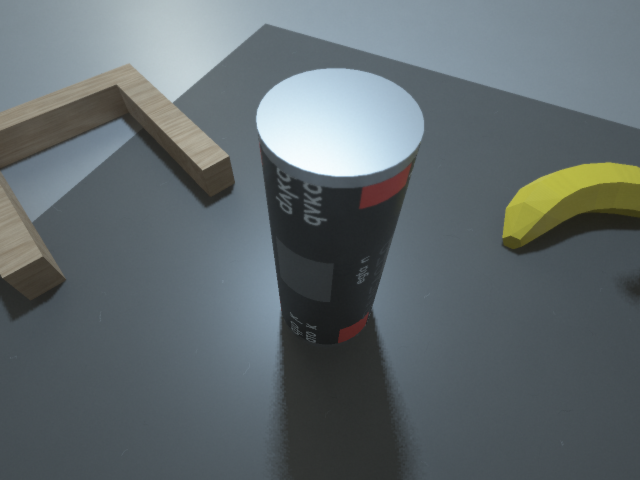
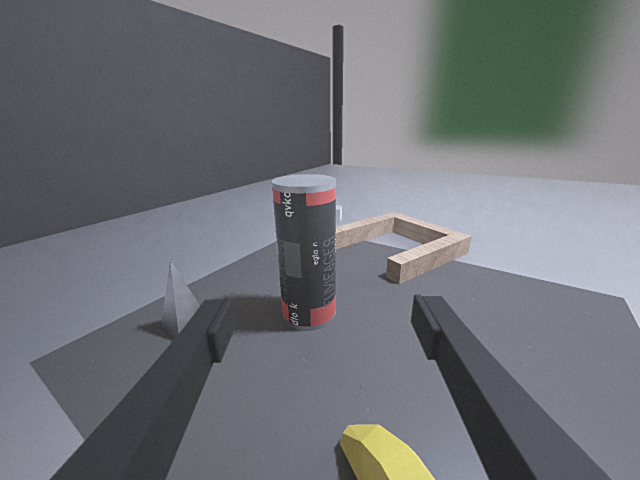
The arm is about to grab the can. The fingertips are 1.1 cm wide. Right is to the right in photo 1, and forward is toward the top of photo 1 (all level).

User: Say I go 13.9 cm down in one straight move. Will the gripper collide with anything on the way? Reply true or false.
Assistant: true
